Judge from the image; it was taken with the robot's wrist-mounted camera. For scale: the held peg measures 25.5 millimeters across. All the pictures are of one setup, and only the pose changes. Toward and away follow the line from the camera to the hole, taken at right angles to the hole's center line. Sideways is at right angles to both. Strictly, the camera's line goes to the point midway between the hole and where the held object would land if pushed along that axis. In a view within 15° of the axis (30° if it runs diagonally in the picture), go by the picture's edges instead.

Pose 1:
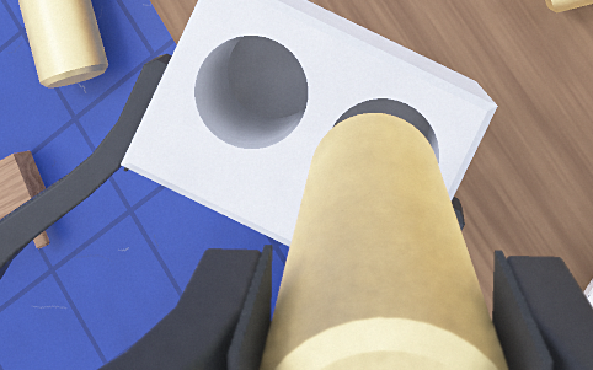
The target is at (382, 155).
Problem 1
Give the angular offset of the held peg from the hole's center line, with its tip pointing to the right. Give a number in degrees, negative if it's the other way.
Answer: -1.2
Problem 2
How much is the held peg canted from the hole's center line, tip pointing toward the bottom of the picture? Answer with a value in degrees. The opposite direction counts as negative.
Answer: -1.7
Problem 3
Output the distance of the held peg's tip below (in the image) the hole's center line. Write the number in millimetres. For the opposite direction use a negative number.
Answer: -1.5

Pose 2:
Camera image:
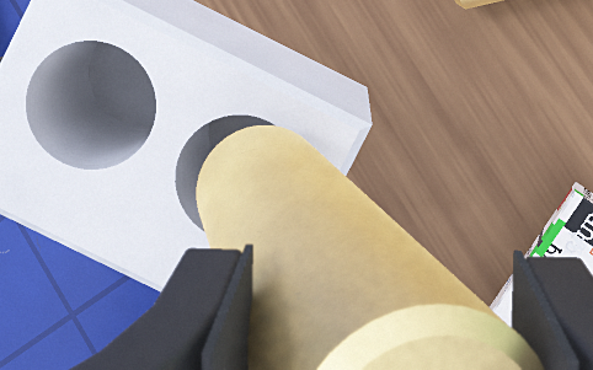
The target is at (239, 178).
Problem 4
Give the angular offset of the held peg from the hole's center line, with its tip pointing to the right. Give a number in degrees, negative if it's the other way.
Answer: -11.9
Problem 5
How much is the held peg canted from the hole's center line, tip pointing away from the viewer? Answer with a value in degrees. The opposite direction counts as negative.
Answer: 7.0

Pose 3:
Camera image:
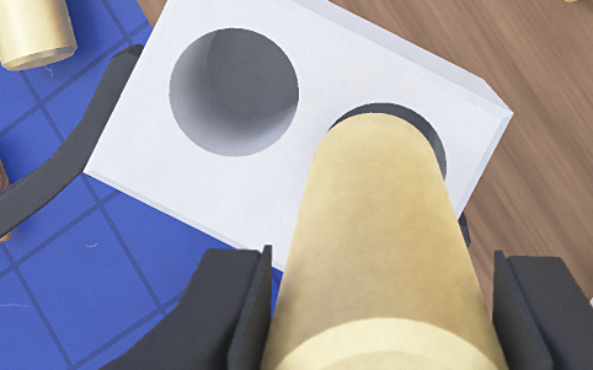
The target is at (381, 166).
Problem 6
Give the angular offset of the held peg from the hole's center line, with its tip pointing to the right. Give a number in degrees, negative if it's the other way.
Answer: 0.0
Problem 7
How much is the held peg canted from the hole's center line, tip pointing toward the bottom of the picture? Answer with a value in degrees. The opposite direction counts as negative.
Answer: 0.0
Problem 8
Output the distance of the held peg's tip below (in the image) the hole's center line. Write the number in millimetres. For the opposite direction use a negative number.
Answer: 1.0

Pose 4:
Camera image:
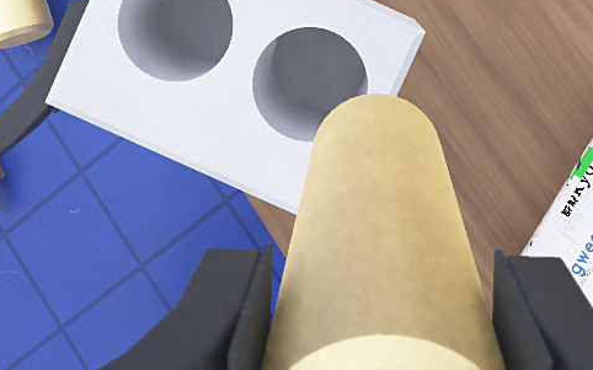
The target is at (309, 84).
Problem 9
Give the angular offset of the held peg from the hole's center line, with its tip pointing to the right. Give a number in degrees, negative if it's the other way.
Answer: 0.3
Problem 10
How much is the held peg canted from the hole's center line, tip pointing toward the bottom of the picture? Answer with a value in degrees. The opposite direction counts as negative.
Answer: -4.1
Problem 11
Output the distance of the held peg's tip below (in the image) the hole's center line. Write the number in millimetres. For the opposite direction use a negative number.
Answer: 10.6

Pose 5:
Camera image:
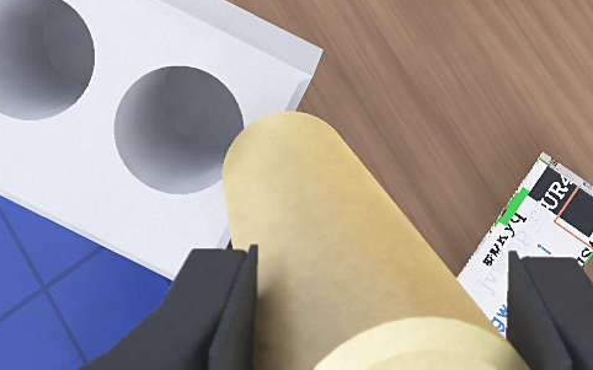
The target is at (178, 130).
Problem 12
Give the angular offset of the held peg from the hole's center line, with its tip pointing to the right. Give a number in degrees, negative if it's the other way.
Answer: -11.3
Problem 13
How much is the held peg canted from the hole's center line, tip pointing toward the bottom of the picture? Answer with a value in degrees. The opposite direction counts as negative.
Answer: -0.4
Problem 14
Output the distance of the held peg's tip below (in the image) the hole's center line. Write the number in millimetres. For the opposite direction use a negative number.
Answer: 7.9
